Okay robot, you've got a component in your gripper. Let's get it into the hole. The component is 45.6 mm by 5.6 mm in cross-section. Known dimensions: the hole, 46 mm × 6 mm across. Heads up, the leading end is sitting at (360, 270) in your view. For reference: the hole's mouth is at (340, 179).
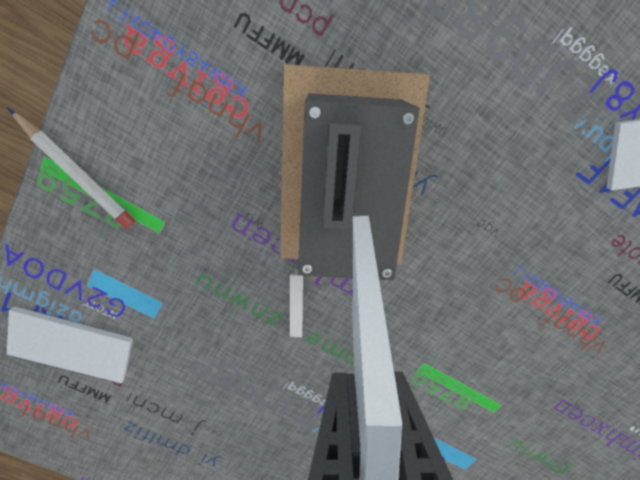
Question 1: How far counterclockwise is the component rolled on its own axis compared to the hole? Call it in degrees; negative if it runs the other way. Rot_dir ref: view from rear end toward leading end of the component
5
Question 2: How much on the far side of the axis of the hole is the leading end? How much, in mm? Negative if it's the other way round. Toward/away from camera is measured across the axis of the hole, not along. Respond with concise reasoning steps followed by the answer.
Leading end at (360, 270), hole at (340, 179)
Gap along the axis ≈ 63.4 mm
Pushed straight in, it lands at (350, 215)
Its miss has a component of 36.6 px away from the camera
Scale that way ≈ 1.82 px/mm
Offset = 36.6 / 1.82 = 20.1 mm
So: 20.1
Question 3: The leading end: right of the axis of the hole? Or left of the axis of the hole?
Right
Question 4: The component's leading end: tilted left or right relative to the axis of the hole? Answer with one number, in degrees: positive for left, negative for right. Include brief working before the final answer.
Leading end at (360, 270)
50 mm back along its center line: (366, 353)
If it were straight, that would be at (374, 354)
The difference has a component of 7.9 px left
At about 3.57 px/mm, that's 7.9 / 3.57 = 2.2 mm
Its rear end leans asin(2.2 / 50) = 3° that way, so its leading end points right
So: -3
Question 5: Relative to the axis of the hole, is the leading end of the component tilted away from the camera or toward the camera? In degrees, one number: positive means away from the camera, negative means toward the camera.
1
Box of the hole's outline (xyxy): [331, 133, 350, 221]
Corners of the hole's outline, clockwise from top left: (338, 133), (350, 134), (343, 221), (331, 220)
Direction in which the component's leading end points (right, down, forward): [0.04, -0.39, 0.92]
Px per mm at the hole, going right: 1.9
